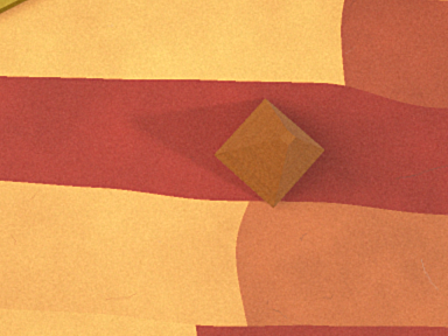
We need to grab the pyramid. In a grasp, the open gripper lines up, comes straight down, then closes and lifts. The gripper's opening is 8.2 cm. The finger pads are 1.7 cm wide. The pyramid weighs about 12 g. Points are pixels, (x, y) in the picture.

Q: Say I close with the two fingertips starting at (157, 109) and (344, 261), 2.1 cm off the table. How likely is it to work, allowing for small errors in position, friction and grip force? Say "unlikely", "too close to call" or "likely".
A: too close to call
